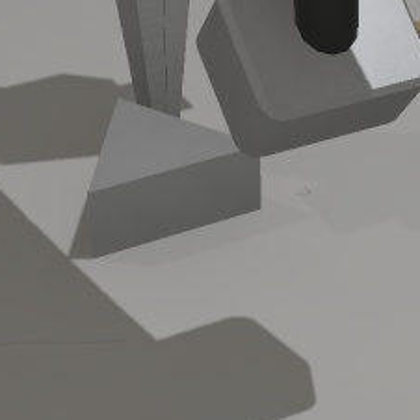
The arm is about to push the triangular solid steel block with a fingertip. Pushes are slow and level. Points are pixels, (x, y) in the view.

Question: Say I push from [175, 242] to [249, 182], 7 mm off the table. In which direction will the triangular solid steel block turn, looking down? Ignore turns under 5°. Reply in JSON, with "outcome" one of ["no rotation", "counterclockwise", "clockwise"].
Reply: {"outcome": "counterclockwise"}
